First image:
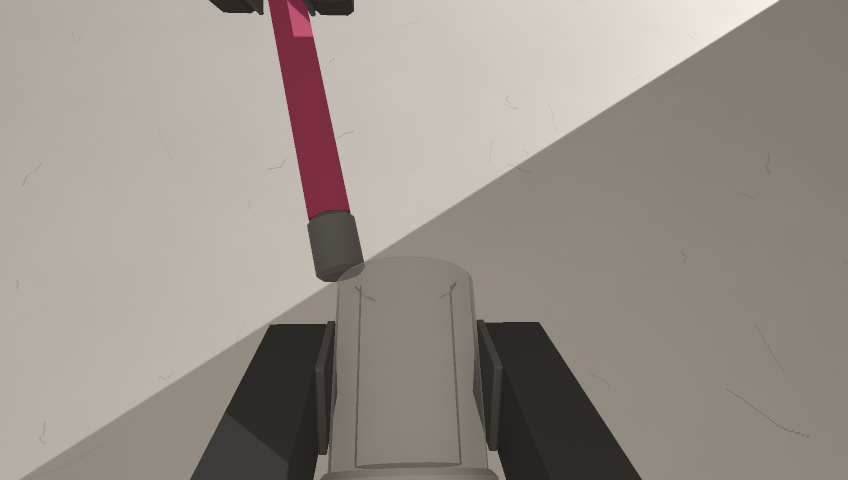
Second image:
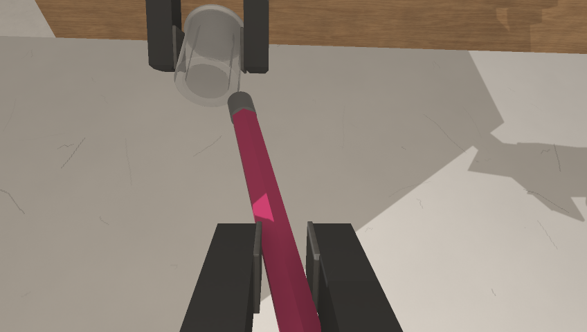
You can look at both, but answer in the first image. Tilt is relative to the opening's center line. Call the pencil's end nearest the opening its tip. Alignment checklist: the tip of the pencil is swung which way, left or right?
right
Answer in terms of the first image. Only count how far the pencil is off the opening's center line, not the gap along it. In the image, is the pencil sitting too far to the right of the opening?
No
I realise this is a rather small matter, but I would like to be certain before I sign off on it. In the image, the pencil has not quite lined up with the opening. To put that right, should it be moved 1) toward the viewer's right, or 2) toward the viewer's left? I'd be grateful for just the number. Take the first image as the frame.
1
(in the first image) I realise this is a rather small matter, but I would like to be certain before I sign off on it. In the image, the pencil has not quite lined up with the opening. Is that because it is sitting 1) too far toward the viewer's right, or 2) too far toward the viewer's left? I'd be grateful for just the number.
2
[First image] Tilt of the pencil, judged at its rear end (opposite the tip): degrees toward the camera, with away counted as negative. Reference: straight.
9°
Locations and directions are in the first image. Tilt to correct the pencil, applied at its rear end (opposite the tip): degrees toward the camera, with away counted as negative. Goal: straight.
-9°
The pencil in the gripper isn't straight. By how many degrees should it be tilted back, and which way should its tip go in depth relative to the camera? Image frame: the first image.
9°, tip toward the camera
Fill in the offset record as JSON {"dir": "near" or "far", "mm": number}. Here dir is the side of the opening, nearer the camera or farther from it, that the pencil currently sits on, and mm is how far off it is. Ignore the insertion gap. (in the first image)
{"dir": "far", "mm": 6}
